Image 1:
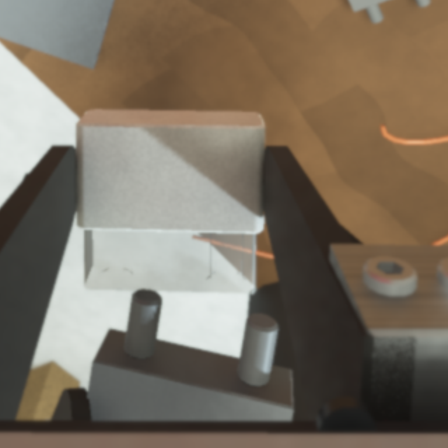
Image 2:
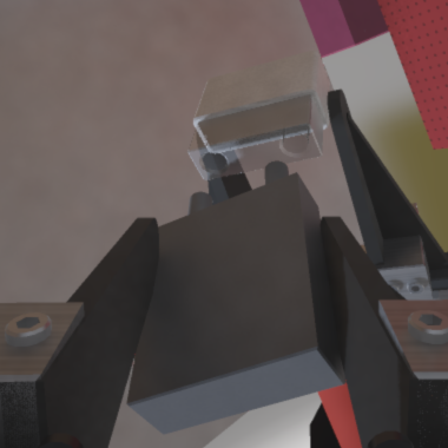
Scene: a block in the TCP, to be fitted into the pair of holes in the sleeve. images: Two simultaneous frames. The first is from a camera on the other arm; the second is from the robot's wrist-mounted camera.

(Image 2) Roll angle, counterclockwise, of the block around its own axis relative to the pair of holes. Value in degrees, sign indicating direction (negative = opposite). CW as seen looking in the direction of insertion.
6
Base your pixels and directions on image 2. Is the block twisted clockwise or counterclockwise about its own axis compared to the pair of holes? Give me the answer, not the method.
counterclockwise
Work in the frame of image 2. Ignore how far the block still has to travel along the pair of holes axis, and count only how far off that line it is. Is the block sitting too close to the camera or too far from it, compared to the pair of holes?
Too far
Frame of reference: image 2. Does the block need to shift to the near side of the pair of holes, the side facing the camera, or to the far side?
near
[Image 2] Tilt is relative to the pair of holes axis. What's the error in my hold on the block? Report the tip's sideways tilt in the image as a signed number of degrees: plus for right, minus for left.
-7°
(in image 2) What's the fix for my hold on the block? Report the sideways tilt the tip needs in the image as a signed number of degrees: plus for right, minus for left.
7°
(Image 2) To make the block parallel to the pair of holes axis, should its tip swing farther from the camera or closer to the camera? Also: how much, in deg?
4° closer
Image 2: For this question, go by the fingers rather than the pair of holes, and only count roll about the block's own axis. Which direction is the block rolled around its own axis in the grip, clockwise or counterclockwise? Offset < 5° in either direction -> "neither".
counterclockwise
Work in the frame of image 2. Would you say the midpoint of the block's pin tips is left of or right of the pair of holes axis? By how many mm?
2.6 mm left
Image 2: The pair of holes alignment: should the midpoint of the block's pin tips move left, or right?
right
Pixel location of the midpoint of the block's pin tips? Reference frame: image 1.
(204, 307)
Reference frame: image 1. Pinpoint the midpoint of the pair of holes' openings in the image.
(170, 279)
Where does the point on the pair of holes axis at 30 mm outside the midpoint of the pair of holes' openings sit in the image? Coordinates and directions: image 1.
(170, 407)
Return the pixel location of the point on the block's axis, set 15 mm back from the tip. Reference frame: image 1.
(193, 375)
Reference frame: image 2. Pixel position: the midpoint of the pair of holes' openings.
(253, 154)
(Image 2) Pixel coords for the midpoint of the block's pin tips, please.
(238, 184)
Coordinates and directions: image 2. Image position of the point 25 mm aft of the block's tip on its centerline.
(236, 251)
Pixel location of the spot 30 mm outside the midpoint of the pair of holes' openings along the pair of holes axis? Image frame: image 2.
(237, 237)
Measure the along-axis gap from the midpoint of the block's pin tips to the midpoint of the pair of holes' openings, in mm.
2.3
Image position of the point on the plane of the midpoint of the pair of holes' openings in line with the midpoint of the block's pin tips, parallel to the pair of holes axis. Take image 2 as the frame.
(239, 178)
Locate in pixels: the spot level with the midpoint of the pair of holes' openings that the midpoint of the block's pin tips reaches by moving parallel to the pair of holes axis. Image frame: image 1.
(204, 297)
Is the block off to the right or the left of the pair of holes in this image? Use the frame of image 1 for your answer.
The right
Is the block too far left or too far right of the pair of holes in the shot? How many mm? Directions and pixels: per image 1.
Right, 7.2 mm
